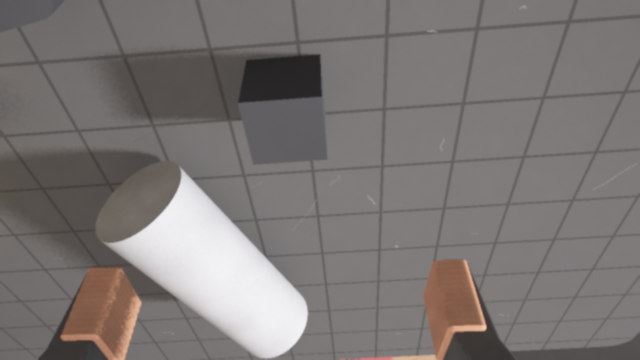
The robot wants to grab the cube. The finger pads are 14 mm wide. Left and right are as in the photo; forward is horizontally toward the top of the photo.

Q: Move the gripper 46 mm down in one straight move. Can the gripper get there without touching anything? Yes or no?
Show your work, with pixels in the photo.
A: Path of the gripper's tip: [280, 282] to [286, 161]
Height above the table: 79 mm to 33 mm
Nothing is in the way.
Answer: Yes

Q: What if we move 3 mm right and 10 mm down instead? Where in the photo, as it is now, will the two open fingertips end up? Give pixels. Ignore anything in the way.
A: [155, 253] and [432, 247]
